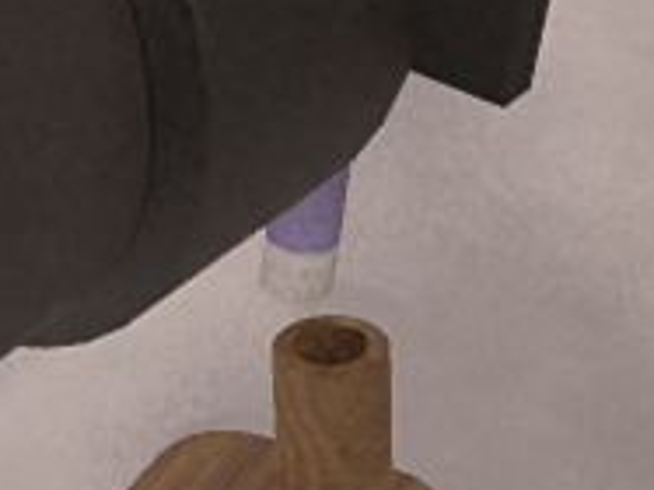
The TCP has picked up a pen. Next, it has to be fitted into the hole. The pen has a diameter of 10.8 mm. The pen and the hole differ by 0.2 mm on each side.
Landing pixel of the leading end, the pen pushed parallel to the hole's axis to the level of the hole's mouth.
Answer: [297, 322]

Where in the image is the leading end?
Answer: [295, 286]

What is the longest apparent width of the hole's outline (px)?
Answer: 78 px

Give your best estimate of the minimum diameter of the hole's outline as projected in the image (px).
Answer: 41 px

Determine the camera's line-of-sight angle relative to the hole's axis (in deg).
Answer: 57 deg

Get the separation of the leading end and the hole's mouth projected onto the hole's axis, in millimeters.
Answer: 6 mm

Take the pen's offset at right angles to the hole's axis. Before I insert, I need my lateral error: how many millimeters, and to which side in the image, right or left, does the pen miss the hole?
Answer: 5 mm, left

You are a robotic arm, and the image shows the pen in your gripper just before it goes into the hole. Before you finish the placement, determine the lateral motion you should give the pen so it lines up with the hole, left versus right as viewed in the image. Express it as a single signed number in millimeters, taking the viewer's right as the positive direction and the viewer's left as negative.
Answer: +5 mm

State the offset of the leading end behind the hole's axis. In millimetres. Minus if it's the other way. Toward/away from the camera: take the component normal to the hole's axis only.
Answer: 7

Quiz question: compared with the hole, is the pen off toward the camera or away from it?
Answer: Away from it

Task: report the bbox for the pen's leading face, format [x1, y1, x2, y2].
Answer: [265, 269, 325, 304]

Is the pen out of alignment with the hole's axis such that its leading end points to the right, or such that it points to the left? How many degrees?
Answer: left, 8 deg

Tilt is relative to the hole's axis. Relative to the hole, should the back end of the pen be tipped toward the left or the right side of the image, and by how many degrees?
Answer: Toward the left side, 8 degrees

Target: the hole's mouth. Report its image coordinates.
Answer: [329, 344]

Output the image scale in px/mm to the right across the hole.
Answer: 6.9

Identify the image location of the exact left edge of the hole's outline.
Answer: [291, 345]

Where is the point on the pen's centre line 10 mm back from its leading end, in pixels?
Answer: [302, 233]
